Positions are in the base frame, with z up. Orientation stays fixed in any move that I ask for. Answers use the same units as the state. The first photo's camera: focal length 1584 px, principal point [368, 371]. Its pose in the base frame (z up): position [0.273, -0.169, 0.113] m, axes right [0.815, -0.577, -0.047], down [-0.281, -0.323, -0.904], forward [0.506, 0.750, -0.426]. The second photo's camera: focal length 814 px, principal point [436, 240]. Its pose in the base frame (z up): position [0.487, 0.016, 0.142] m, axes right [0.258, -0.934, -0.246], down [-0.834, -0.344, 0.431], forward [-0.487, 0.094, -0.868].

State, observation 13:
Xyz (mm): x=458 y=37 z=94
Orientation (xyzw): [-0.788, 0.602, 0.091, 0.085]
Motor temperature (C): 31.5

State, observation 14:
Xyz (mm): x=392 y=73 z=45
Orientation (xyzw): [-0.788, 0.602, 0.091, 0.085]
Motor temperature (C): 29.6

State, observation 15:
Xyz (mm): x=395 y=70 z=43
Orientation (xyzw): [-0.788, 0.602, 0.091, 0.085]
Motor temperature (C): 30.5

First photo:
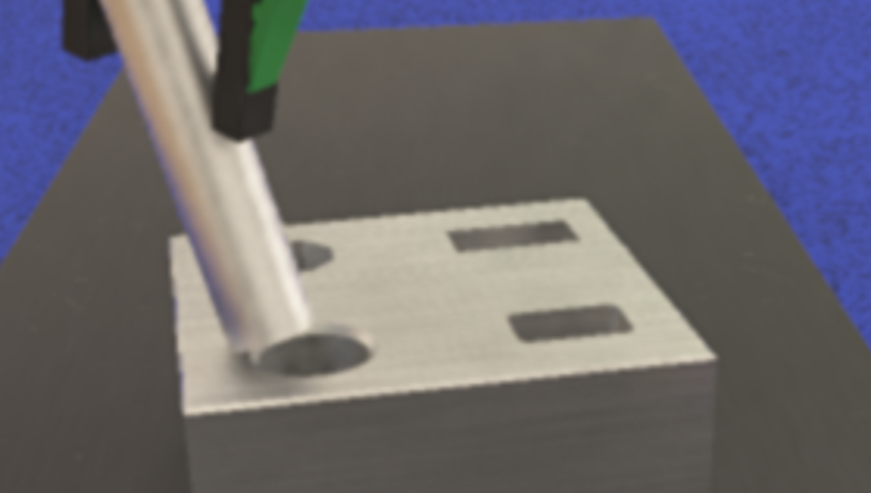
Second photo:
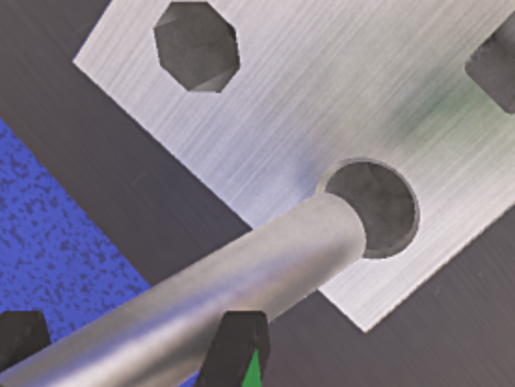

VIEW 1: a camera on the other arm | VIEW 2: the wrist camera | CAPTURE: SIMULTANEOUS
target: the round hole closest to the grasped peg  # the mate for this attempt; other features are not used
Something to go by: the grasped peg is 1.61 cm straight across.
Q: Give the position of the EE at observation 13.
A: x=458 y=37 z=94
